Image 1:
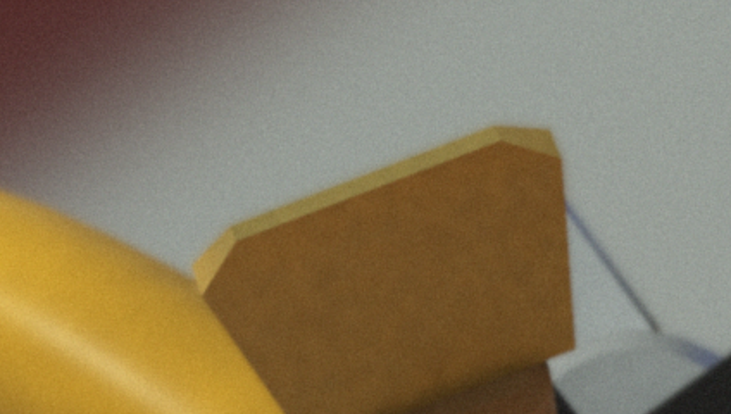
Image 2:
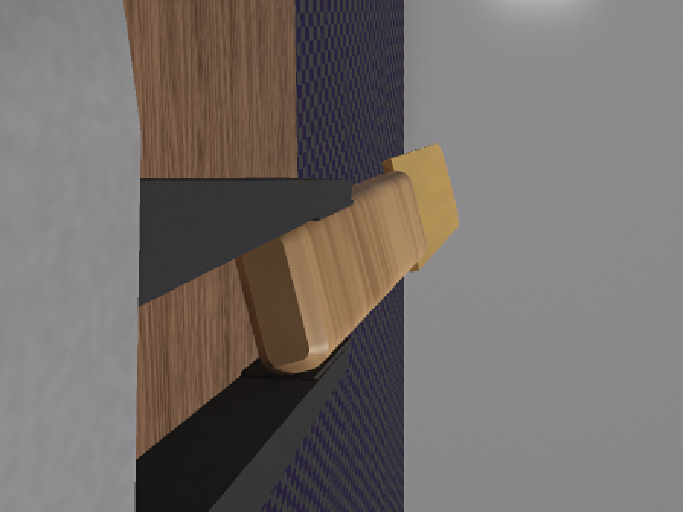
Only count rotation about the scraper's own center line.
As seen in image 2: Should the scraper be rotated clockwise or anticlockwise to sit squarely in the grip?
clockwise
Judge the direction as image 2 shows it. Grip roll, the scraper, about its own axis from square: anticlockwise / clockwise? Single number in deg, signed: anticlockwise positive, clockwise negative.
16
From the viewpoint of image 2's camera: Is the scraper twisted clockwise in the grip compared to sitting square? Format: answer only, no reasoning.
no
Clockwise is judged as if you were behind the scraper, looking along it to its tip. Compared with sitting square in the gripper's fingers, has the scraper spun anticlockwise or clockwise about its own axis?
anticlockwise
